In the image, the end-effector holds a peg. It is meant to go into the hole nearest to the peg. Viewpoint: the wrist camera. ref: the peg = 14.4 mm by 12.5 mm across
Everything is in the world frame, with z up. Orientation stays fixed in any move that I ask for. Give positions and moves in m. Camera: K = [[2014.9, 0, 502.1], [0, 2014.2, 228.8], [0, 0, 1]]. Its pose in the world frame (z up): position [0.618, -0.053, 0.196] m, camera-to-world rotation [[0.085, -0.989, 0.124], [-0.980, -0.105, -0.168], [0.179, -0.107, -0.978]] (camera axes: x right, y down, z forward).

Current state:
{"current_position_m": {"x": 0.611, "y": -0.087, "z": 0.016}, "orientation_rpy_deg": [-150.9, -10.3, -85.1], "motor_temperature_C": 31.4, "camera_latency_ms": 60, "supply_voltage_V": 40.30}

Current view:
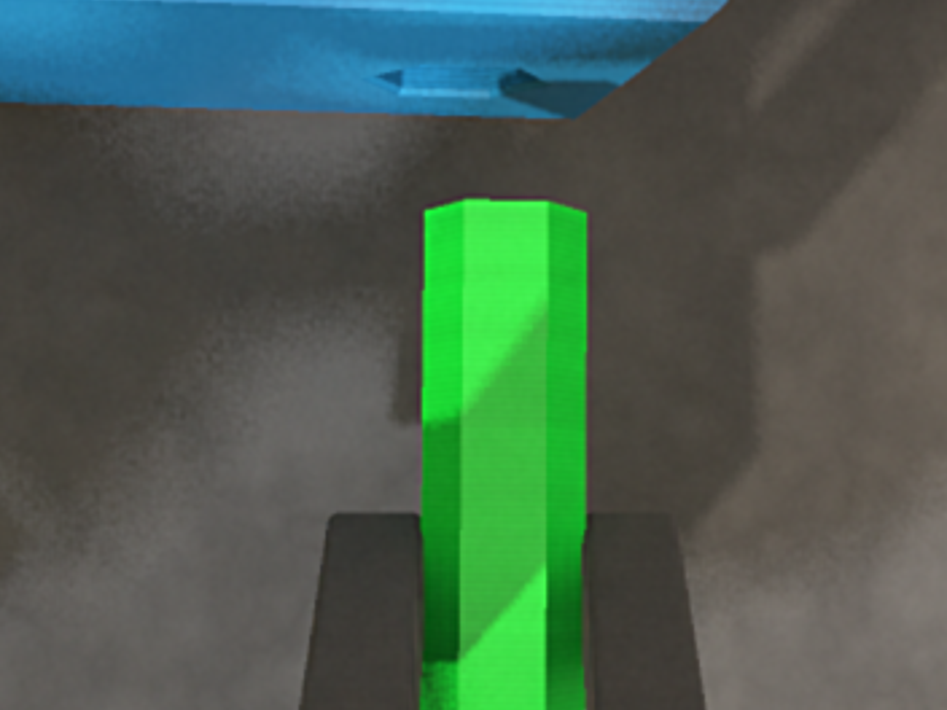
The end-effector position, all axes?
{"x": 0.611, "y": -0.087, "z": 0.016}
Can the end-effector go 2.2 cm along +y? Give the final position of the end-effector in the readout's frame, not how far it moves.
{"x": 0.611, "y": -0.065, "z": 0.016}
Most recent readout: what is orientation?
[-150.9, -10.3, -85.1]
